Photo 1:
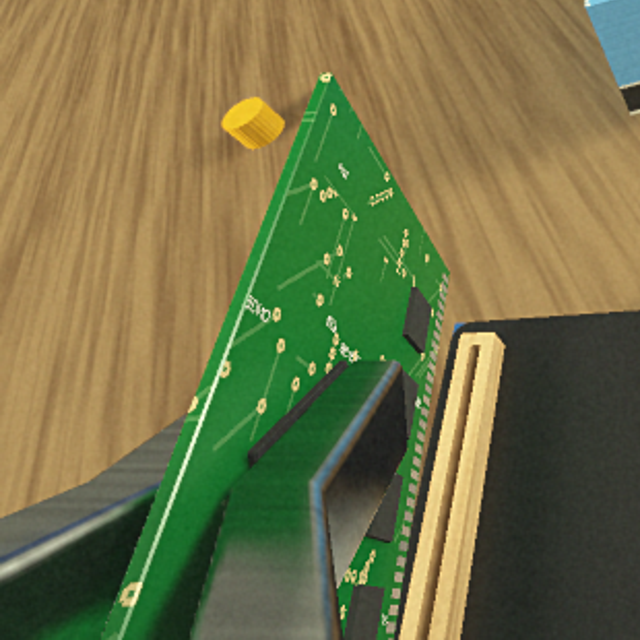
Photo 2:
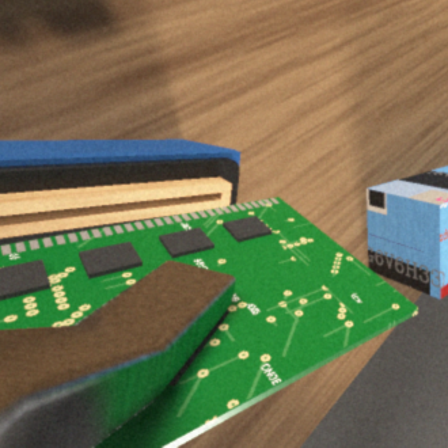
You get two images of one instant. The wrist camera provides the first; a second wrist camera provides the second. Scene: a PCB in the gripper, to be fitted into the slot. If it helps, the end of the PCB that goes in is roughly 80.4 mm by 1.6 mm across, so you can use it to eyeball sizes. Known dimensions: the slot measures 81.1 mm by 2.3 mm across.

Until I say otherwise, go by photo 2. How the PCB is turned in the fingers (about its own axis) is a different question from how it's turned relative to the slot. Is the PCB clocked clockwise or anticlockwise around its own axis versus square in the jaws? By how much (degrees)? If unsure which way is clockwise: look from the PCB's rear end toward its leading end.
5° anticlockwise
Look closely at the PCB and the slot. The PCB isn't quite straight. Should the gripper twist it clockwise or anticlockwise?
clockwise
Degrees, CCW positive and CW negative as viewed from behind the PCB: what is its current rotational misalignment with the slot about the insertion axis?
3°
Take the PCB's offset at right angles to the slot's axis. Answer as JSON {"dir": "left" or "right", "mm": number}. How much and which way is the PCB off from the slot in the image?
{"dir": "right", "mm": 9.9}
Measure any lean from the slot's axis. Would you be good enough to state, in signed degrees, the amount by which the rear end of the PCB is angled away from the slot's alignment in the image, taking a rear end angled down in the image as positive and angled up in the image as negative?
+6°
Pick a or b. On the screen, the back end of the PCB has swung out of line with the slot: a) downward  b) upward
a
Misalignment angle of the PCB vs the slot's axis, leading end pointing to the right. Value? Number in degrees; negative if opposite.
3
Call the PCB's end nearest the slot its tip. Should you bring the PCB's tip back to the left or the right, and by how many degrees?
The left, 3°
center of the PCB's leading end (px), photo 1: (412, 489)
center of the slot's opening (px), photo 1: (434, 570)
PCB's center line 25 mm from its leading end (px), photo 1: (353, 457)
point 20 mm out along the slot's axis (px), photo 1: (380, 557)
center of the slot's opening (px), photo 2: (46, 215)
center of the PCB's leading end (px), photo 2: (116, 227)
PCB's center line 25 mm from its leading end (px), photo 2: (151, 286)
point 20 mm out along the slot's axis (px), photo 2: (66, 247)
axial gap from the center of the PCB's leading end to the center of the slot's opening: 14.1 mm
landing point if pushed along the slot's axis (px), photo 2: (99, 209)
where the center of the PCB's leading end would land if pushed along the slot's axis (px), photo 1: (445, 505)
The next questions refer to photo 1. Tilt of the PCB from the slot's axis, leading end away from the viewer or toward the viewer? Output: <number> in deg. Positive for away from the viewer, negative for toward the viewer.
7
